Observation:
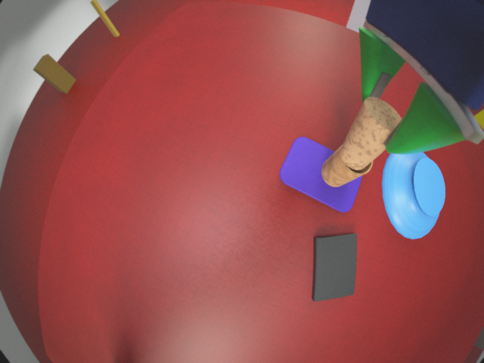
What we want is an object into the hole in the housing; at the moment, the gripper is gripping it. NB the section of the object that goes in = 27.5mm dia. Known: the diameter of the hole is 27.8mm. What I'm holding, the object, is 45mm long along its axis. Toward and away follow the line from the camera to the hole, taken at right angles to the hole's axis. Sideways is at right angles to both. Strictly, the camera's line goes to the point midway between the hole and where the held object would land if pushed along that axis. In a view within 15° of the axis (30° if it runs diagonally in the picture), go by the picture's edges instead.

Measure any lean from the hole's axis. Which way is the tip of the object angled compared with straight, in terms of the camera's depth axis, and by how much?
Toward the camera, 11°

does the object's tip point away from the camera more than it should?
no

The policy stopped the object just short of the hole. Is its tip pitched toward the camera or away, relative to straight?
Its tip is pitched toward the camera.

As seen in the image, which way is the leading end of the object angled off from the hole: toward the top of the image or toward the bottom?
bottom

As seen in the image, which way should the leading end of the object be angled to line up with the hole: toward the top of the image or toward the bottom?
top

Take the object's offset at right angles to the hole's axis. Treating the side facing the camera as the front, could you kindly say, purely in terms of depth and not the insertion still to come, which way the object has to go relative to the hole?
Toward the back

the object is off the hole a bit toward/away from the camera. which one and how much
toward, 6.7 mm

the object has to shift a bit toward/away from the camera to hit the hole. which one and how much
away, 6.7 mm
